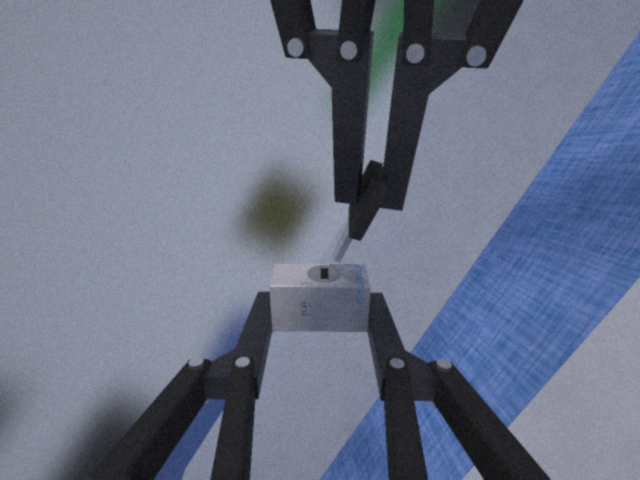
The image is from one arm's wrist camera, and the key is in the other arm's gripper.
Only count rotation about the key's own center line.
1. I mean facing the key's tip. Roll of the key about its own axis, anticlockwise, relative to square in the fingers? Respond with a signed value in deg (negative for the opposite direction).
-11
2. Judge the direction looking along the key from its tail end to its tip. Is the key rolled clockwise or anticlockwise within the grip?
Anticlockwise
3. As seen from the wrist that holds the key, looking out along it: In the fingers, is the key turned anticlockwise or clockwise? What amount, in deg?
11° anticlockwise
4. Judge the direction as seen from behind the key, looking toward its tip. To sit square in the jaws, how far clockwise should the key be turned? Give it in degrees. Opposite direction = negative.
11
